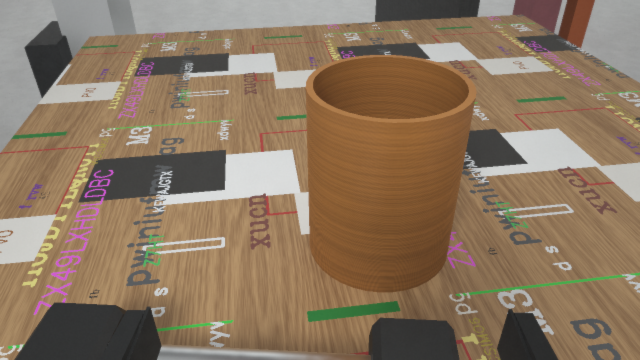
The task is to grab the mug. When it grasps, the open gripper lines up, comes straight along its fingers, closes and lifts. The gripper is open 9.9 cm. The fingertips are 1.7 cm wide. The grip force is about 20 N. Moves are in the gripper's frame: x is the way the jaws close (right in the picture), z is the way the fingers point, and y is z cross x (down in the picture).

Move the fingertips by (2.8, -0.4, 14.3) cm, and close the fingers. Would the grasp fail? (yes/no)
no

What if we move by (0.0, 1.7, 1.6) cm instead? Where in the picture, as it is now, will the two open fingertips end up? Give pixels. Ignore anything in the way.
(180, 322) and (478, 324)

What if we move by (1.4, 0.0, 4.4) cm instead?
(230, 228) and (505, 229)
